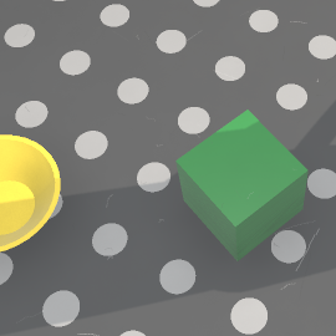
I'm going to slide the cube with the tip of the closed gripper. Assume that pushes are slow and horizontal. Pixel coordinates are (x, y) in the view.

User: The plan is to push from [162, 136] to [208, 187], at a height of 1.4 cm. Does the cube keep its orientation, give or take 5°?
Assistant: No
